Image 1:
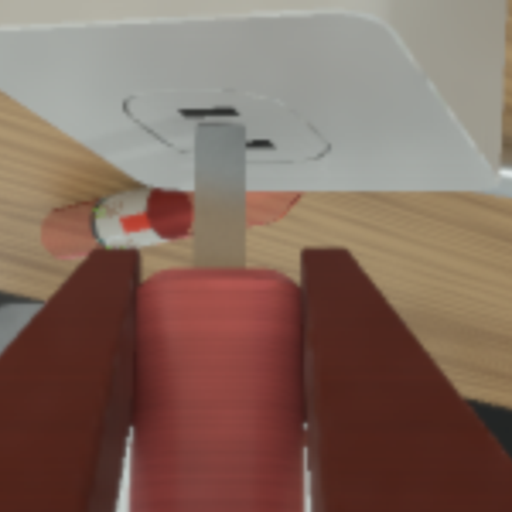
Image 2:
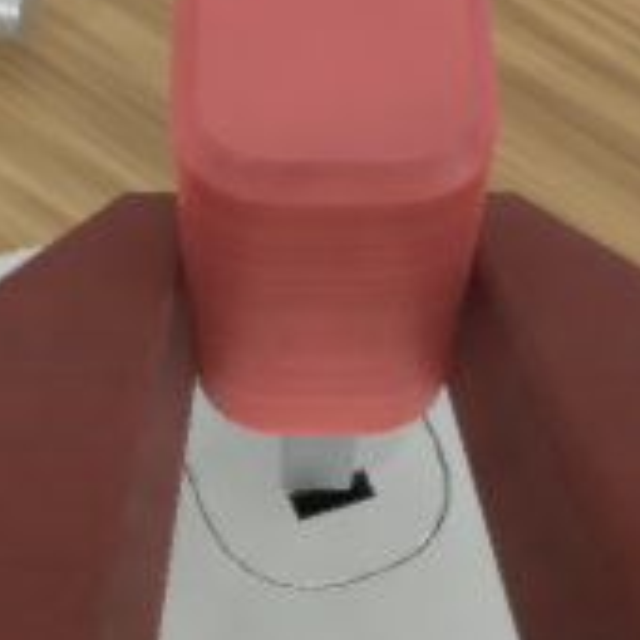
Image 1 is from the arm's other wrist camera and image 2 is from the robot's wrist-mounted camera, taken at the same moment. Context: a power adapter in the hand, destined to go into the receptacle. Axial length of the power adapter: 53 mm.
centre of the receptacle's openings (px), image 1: [228, 129]
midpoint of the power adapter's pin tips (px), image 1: [221, 142]
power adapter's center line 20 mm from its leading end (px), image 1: [220, 295]
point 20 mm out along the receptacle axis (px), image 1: [208, 281]
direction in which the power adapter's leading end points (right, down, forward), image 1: [0.00, -0.91, 0.42]
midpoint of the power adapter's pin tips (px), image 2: [314, 420]
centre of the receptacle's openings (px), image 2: [305, 436]
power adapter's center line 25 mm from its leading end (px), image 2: [321, 279]
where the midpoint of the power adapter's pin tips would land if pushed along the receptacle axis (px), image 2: [312, 429]
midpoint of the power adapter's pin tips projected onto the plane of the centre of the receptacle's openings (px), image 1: [223, 130]

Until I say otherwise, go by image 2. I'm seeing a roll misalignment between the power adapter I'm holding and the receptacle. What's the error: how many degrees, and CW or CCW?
22° CW

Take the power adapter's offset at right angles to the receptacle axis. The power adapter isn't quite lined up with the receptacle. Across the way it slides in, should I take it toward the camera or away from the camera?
toward

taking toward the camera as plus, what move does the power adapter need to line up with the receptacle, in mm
+0.9 mm

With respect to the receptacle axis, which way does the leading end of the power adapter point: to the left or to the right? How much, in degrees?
6° right

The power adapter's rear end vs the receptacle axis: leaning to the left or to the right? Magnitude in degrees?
6° left

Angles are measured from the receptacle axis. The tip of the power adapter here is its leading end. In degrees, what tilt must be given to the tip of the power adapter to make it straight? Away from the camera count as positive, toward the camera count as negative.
-3°

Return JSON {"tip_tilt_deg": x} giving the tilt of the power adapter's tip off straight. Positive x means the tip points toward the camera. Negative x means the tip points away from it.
{"tip_tilt_deg": -3}

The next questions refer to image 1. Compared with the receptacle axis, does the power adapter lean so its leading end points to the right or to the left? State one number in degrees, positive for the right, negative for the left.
-6

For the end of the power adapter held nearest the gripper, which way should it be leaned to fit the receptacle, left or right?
left

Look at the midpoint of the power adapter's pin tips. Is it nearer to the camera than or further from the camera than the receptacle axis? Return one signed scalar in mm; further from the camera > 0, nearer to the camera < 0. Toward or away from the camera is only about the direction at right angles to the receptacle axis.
+0.8

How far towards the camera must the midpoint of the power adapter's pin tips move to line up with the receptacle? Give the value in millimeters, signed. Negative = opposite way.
+0.8
